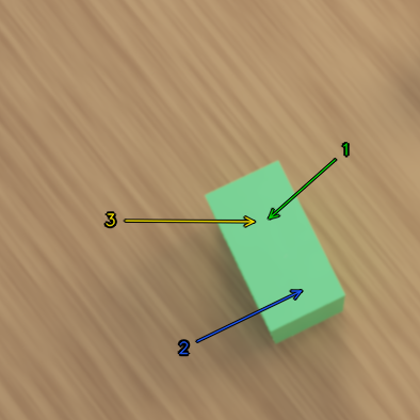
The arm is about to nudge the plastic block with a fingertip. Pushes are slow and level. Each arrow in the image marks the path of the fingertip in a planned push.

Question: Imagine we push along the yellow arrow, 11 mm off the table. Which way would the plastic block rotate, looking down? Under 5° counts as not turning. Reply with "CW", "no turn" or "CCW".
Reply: CW
